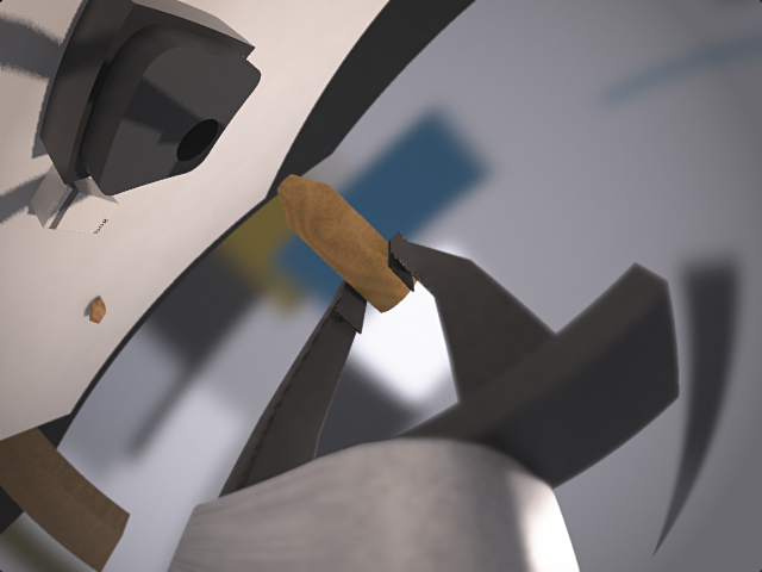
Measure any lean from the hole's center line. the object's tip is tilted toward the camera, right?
no
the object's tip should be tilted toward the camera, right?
yes
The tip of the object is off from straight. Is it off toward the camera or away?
away
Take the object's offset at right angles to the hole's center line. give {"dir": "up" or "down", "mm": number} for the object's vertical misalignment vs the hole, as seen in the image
{"dir": "up", "mm": 16.2}
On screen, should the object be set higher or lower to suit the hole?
lower
